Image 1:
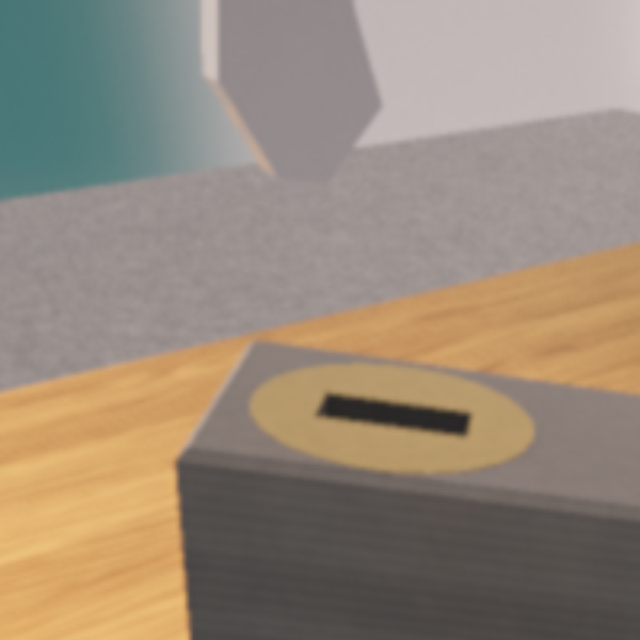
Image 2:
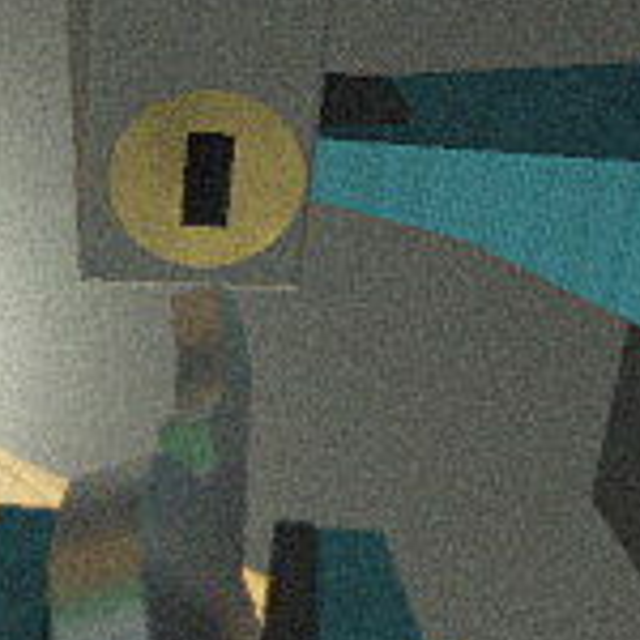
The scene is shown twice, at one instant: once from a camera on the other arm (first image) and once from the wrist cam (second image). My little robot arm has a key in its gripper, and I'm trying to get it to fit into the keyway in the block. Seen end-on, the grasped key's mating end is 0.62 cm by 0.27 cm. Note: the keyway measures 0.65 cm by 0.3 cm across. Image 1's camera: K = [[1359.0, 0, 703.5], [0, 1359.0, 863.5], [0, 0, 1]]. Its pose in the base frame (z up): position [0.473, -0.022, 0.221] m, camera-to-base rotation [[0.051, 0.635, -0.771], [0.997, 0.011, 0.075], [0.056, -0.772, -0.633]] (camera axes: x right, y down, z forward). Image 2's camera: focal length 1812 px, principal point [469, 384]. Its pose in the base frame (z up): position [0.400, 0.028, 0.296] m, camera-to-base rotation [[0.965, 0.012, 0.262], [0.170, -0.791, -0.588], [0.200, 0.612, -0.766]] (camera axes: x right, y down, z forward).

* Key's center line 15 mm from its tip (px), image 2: [202, 444]
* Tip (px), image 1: [293, 176]
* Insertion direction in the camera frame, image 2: [-0.20, -0.52, 0.83]
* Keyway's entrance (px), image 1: [395, 415]
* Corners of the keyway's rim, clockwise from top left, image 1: [325, 393], [472, 413], [467, 438], [314, 418]

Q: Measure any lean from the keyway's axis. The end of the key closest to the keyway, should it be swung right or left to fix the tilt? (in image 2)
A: It should be swung left.

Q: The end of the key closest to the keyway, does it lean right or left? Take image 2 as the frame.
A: It leans right.

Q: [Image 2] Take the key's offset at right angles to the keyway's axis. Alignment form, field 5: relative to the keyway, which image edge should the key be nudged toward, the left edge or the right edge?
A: Right edge

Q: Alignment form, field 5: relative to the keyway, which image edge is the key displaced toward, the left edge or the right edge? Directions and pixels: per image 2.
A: Left edge
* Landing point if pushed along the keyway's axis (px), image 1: [298, 401]

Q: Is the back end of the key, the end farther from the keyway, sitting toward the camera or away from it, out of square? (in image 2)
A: Toward the camera

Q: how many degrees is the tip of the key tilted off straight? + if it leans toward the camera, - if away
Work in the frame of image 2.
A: -2°
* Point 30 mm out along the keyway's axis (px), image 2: [259, 444]
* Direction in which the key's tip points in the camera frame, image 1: [-0.17, 0.85, 0.51]
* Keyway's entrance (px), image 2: [207, 180]
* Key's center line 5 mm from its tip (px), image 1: [295, 30]

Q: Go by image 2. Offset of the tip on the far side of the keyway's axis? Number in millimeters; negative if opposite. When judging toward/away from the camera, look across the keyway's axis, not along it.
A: 4.1
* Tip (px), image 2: [213, 309]
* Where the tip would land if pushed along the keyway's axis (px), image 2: [201, 239]

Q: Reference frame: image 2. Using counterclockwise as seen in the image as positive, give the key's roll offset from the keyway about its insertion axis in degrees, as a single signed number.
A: 24
